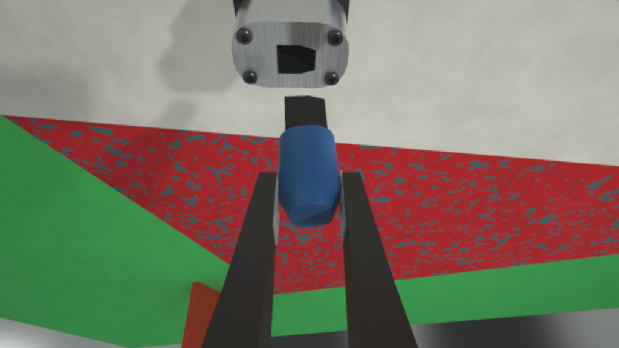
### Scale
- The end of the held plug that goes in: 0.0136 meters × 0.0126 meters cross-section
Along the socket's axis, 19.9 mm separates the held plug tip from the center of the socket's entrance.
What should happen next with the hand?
Swing the held plug's rear end 3° left, pivoting on its leading end. Shift the held plug 3.4 mm left and 4.7 mm towards the camera. Then slide it straight in.
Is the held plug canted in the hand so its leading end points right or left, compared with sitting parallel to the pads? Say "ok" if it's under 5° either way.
ok
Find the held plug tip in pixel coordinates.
(304, 108)
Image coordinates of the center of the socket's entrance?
(296, 60)
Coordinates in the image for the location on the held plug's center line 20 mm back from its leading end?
(307, 153)
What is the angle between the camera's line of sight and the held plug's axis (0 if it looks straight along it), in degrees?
46
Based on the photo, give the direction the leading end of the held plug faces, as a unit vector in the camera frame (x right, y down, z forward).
[-0.05, -0.83, 0.56]
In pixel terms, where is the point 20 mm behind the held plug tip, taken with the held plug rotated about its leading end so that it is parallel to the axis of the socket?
(304, 153)
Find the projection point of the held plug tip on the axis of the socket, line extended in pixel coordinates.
(295, 98)
